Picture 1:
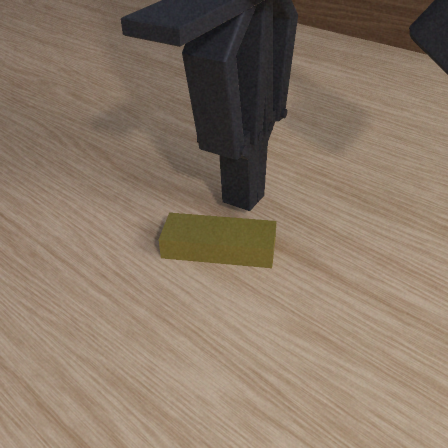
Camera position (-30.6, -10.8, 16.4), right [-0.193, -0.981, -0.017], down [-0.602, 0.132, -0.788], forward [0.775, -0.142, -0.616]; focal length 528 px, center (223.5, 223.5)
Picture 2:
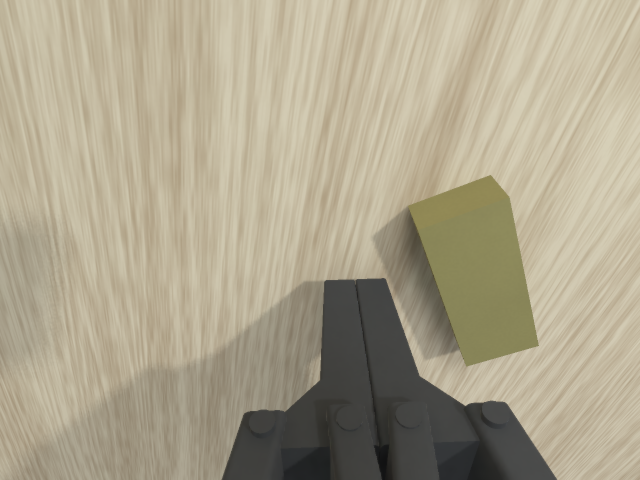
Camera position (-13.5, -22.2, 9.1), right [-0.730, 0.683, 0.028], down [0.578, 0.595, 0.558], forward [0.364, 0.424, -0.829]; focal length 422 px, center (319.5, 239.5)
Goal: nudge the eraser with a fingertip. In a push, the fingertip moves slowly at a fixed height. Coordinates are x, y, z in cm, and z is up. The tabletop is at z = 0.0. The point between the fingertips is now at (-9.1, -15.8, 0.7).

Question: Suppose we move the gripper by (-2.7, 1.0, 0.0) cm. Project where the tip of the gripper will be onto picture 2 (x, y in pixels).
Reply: (461, 268)

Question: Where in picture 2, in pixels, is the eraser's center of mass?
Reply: (477, 280)

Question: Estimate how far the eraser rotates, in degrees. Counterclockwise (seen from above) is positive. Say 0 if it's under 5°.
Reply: -22

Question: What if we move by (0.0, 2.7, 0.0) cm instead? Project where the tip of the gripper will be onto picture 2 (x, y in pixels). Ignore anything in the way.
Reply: (412, 350)

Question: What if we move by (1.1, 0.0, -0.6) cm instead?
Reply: (323, 308)

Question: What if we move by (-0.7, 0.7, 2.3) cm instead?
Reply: (407, 369)
